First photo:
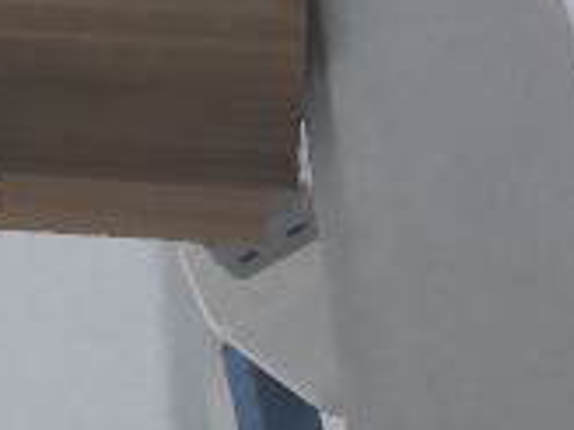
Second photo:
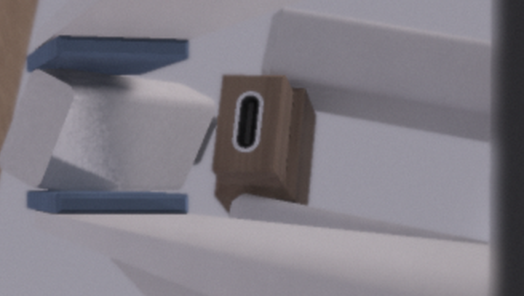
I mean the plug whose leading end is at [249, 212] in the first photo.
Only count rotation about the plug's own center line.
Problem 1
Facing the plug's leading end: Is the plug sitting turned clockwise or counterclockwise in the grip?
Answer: counterclockwise
